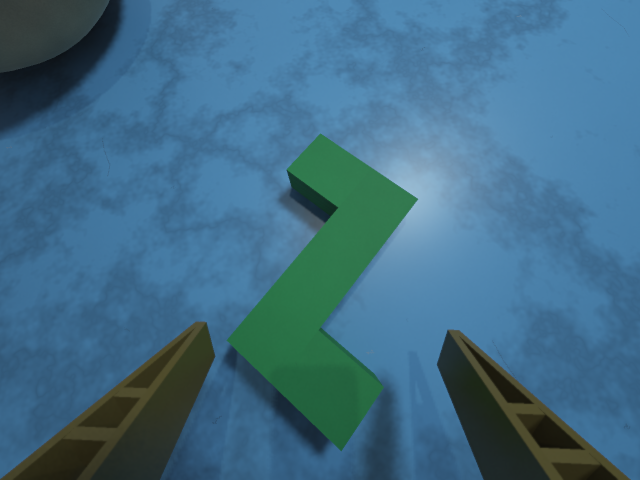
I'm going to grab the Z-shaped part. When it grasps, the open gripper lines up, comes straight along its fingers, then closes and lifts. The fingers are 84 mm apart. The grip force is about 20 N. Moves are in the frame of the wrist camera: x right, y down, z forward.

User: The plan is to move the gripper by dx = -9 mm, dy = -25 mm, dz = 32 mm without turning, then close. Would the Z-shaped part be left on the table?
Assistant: No.

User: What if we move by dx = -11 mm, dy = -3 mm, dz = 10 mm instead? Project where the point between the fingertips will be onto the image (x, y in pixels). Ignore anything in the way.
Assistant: (296, 325)

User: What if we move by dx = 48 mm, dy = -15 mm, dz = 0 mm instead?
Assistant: (457, 301)
